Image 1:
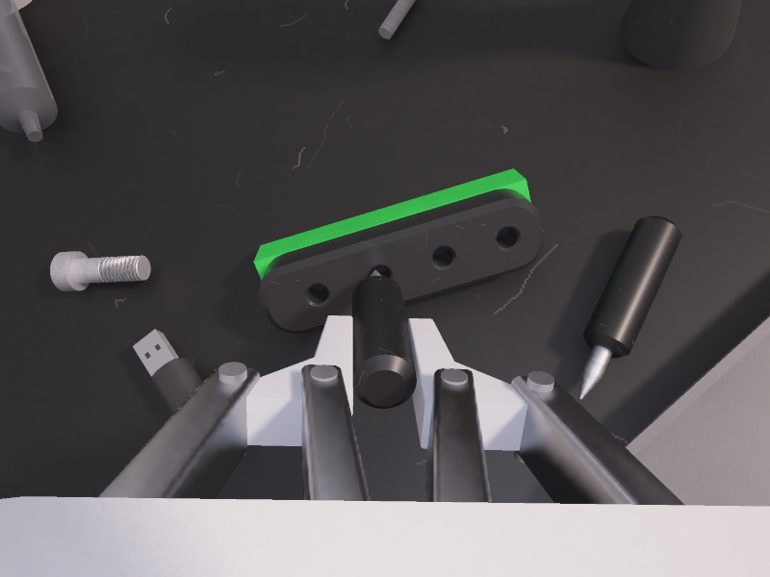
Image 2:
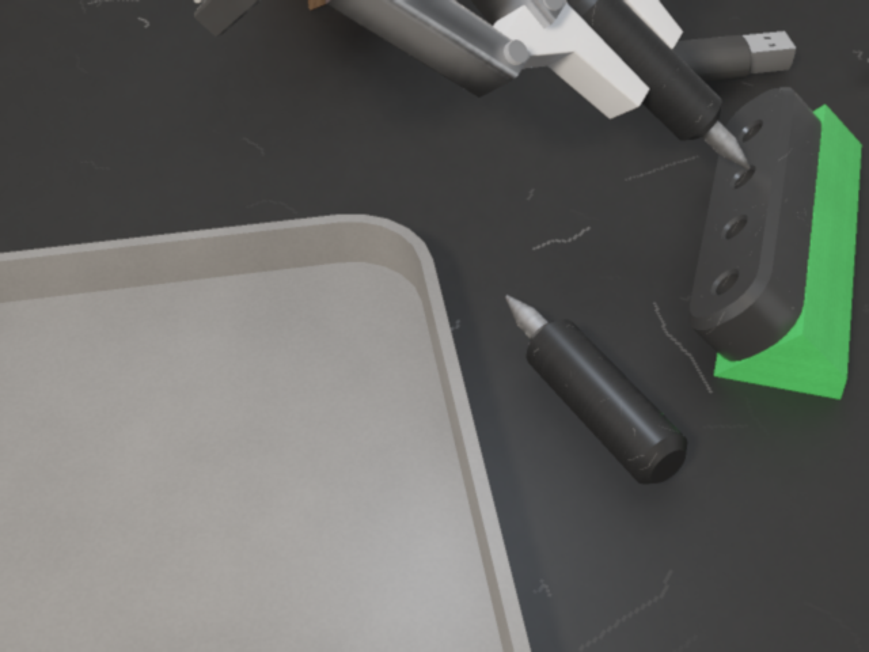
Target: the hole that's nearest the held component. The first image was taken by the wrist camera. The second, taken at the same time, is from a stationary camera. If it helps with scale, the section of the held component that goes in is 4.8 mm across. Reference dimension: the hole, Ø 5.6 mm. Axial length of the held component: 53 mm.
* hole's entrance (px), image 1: (380, 276)
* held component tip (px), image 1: (375, 271)
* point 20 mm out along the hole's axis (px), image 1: (383, 308)
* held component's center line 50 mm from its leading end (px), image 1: (384, 378)
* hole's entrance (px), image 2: (742, 177)
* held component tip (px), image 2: (749, 168)
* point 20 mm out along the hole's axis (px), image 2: (683, 114)
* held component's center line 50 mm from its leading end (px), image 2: (588, 8)
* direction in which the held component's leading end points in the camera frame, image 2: [0.73, 0.62, 0.30]
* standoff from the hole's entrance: 0.7 mm
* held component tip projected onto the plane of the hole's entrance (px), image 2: (750, 170)
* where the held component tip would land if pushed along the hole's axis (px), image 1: (375, 270)
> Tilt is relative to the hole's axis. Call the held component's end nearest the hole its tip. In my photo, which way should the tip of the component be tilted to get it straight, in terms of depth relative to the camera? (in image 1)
Away from the camera
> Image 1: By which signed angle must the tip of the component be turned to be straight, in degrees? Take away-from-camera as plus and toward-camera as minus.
+2.3°
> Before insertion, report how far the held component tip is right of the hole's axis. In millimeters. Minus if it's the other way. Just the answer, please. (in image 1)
-1.2
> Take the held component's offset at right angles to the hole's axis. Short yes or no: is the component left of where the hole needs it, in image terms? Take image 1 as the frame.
Yes
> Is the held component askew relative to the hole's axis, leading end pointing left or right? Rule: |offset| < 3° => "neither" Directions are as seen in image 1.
neither
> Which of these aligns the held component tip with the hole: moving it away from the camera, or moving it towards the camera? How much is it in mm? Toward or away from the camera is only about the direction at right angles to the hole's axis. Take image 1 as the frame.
away, 1.9 mm
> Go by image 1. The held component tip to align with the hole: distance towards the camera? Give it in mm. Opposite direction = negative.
-1.9
